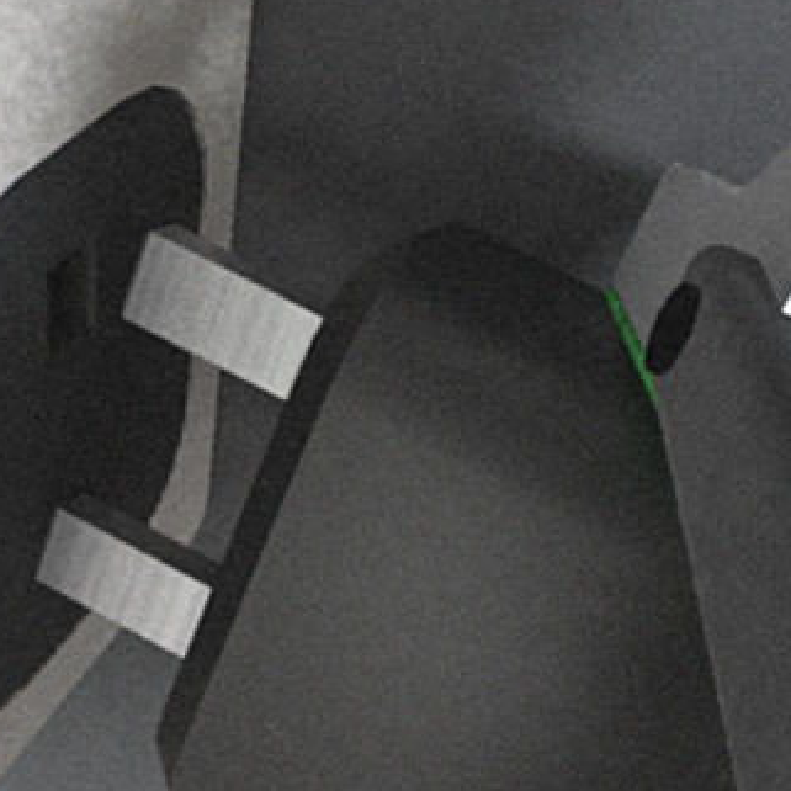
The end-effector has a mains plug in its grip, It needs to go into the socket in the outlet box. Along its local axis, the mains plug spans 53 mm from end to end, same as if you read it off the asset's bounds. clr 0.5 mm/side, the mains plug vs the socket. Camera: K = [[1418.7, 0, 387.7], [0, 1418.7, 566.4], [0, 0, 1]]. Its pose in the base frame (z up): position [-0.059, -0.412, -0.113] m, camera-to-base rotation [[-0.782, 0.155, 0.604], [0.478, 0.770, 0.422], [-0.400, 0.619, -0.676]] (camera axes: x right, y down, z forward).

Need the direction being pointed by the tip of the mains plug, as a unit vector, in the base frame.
[0.68, -0.73, 0.00]
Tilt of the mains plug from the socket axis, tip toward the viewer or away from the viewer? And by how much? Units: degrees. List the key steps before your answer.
If it were straight, the mains plug would be seen about 67° from end-on
It's seen about 71° from end-on
Its rear end leans 71 - 67 = 4° away from the viewer, so its tip points toward the viewer
Final answer: 4° toward
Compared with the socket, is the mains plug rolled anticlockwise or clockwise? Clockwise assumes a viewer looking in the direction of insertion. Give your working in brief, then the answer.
Across its tip, its midline runs from [43, 566] to [156, 224]
Matched to the socket, that would run from [78, 534] to [118, 248]
So it's rolled about 21° clockwise
Final answer: clockwise
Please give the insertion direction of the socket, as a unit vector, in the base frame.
[0.75, -0.66, 0.00]
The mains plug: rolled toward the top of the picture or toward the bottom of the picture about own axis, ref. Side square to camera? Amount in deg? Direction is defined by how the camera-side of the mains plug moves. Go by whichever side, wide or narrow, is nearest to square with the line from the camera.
25° down
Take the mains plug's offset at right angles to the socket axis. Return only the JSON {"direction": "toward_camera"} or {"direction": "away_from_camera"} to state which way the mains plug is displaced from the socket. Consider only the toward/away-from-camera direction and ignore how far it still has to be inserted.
{"direction": "toward_camera"}
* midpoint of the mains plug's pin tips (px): [96, 405]
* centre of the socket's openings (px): [73, 424]
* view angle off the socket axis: 66°
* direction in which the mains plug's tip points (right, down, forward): [-0.88, -0.46, 0.10]
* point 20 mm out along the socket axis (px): [318, 530]
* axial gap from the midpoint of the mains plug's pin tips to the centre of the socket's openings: 1.5 mm
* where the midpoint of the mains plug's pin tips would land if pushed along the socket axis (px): [78, 398]
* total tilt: 6°
